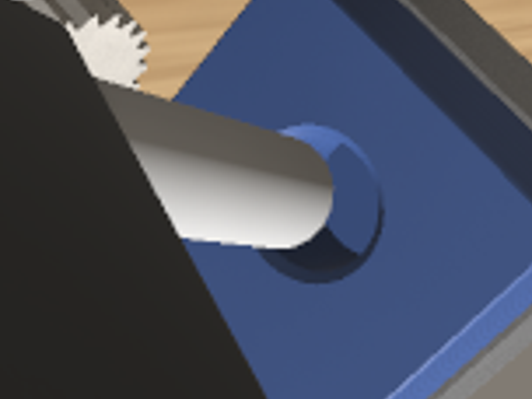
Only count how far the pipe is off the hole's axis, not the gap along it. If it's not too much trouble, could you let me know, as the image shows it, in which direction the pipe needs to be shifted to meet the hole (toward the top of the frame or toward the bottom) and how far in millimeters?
Toward the bottom of the frame, 2.9 mm
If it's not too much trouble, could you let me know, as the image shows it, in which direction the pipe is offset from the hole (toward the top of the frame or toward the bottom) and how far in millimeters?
Toward the top of the frame, 2.9 mm
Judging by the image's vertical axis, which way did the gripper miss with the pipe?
Up
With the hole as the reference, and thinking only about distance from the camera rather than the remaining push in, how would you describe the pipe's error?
Further from the camera than the target
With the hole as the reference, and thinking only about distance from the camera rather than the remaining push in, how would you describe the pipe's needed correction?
Closer to the camera
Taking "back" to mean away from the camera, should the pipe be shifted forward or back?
forward
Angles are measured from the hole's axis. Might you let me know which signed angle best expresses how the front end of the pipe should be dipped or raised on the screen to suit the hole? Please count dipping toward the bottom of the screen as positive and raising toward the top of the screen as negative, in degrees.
-8°
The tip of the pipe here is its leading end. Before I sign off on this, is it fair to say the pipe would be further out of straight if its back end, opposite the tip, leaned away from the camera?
No
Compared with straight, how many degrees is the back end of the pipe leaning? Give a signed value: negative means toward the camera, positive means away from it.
-9°
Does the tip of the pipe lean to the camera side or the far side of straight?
It leans to the far side, by 9°.
